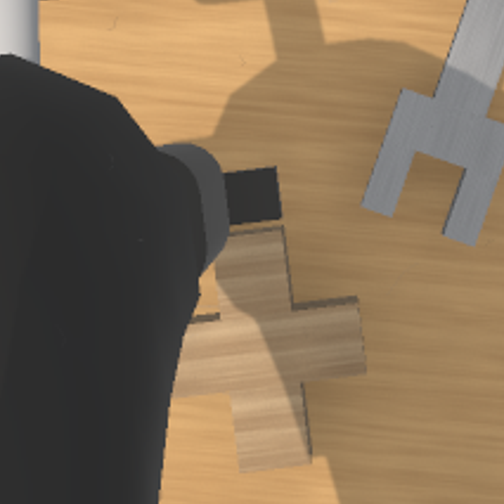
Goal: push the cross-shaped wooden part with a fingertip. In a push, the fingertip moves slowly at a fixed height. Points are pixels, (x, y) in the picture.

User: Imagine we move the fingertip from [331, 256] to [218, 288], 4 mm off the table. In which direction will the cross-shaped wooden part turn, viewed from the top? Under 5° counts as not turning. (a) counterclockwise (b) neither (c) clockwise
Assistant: a
